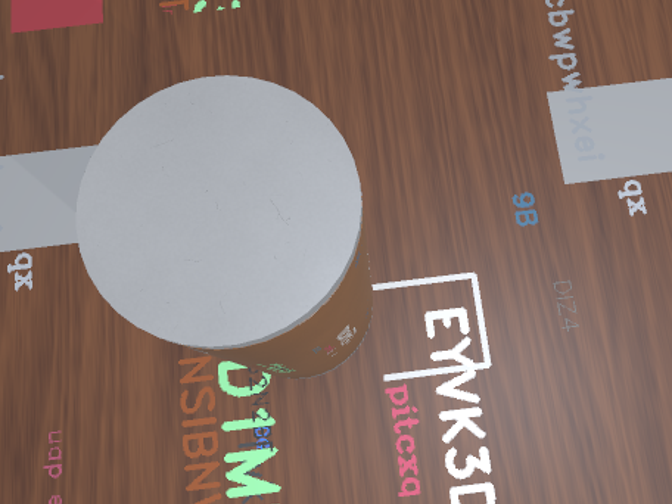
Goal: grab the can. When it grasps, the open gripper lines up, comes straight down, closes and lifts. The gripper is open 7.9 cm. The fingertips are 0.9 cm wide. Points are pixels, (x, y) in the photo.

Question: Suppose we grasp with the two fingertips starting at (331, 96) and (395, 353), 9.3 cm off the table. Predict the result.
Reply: It slips out as the fingers close.
